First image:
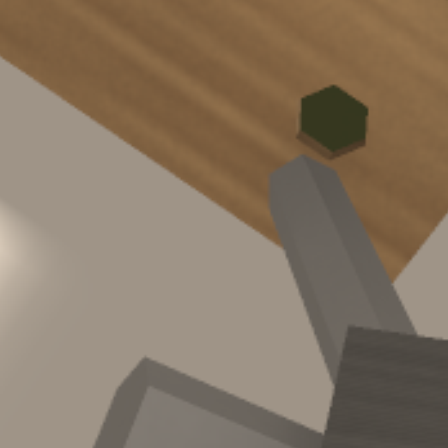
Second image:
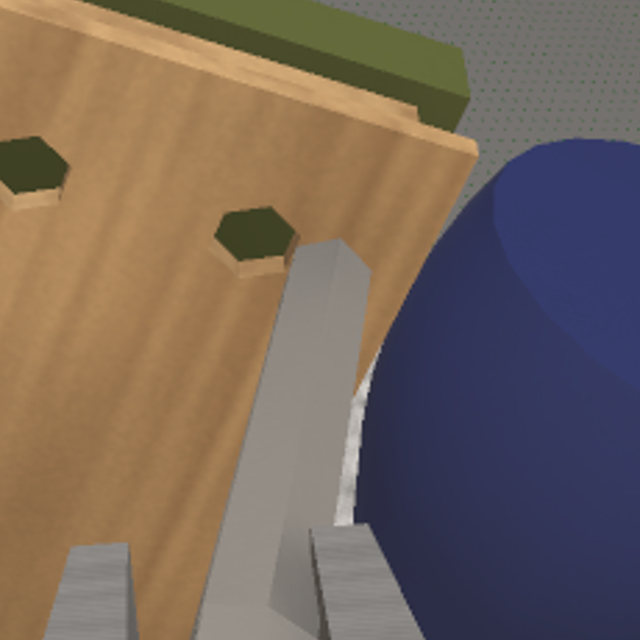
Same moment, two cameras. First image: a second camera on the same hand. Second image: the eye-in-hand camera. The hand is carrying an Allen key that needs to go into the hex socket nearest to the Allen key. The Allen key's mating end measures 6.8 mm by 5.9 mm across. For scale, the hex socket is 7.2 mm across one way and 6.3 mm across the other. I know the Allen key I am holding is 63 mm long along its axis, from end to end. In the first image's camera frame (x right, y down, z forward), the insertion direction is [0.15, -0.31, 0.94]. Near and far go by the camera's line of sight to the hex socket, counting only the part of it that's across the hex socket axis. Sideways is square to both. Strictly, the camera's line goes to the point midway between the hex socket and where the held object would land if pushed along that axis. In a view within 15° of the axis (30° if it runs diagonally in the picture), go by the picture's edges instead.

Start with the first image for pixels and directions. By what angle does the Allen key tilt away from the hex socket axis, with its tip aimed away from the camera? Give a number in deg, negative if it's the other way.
8.6

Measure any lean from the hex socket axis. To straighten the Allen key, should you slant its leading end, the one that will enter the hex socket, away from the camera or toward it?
toward

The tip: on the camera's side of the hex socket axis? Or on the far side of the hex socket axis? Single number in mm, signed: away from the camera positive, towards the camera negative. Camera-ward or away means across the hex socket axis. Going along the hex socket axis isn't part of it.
5.6

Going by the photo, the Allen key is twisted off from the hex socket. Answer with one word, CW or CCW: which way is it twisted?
CCW

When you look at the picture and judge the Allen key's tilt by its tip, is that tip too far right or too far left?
The tip is too far left.
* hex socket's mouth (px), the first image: (331, 122)
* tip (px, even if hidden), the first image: (301, 189)
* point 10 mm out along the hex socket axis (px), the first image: (314, 163)
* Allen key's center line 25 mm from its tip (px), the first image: (351, 304)
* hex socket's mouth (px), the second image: (254, 242)
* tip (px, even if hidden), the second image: (327, 276)
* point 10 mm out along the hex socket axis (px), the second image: (254, 322)
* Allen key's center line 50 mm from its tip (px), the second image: (261, 598)
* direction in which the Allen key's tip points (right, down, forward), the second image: [0.16, -0.30, 0.94]
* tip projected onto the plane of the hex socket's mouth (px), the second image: (326, 252)
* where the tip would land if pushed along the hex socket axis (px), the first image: (307, 175)

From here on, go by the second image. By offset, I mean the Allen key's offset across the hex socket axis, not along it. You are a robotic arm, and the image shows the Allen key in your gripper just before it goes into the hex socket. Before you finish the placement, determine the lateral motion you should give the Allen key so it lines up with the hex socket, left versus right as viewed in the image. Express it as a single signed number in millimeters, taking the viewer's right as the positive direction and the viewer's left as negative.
-5.5 mm

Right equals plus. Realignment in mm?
-5.5 mm
